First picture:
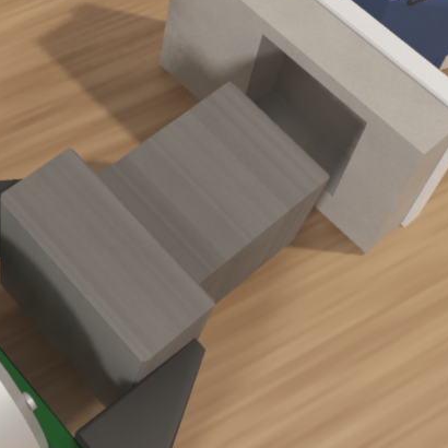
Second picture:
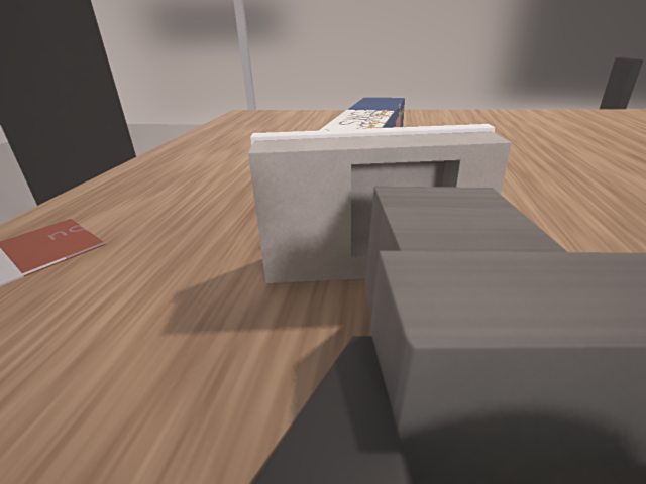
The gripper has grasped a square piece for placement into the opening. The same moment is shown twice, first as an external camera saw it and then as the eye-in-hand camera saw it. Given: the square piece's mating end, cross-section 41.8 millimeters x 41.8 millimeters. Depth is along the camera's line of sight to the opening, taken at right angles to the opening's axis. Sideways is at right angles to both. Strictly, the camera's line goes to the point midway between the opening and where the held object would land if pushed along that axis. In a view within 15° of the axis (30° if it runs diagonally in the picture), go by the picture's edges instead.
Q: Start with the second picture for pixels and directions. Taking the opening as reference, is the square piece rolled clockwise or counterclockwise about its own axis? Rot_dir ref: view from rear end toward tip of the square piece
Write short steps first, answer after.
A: Across its tip, its midline runs from [371, 237] to [474, 237]
Matched to the opening, that would run from [371, 239] to [475, 235]
So it's rolled about 3° clockwise
Answer: clockwise
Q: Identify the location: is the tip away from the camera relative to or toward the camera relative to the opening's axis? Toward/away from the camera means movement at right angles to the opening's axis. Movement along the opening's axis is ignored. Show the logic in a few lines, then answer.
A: The second picture: tip at [423, 237], opening at [402, 211]
The first picture: tip at [265, 160], opening at [298, 117]
Let g be the gap along the axis, d the offset away from the second picture's camera, and s the offset to the right in the second picture
s ≈ 2.6 mm
In the second picture it looks 12.3 mm out along the axis: 0.48 g + 0.88 d - 0.02 s = 12.3
In the first picture it looks 16.4 mm out along the axis: 0.84 g + 0.36 d - 0.4 s = 16.4
Solving: g = 19.2 mm, d = 3.5 mm
Answer: away
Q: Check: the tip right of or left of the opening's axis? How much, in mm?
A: right, 2.6 mm
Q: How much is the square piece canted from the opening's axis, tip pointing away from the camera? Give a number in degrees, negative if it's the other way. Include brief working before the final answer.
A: If it were straight, the square piece would be seen about 34° from end-on
It's seen about 34° from end-on
Its rear end leans 34 - 34 = 0°
Answer: 0
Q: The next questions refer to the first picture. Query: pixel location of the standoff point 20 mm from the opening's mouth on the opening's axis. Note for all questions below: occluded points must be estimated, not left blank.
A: [255, 150]
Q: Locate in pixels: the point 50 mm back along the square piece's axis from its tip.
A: [147, 252]
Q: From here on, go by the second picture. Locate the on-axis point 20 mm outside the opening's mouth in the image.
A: [414, 234]
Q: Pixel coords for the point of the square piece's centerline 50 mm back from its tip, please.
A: [475, 332]
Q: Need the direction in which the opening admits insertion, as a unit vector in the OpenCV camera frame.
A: [-0.04, -0.48, 0.87]
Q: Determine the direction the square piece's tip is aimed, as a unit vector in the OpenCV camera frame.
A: [-0.04, -0.48, 0.87]
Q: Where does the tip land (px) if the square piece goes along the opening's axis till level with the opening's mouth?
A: [411, 215]
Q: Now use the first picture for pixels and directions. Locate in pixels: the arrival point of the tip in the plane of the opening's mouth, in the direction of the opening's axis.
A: [306, 129]
